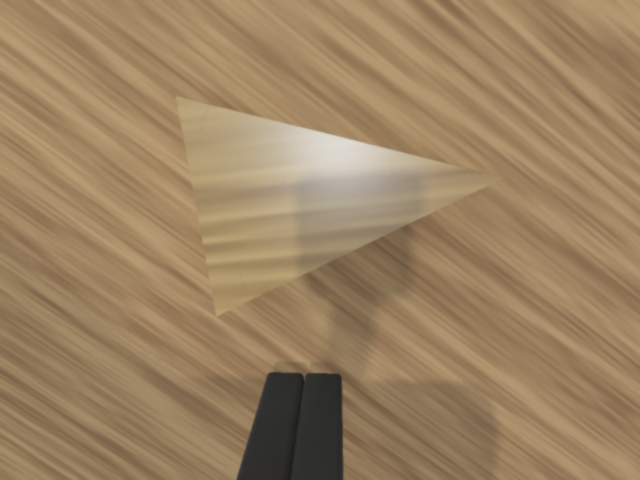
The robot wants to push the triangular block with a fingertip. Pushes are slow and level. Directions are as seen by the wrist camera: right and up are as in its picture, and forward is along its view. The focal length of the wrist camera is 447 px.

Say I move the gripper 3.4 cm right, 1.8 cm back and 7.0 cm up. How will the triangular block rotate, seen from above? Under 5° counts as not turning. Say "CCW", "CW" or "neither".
CCW

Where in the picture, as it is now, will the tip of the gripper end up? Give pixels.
[423, 159]

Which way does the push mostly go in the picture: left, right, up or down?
up

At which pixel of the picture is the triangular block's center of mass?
[299, 195]

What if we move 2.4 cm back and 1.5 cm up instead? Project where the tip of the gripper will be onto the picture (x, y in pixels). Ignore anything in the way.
[301, 364]

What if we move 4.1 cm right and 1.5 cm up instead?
[432, 342]
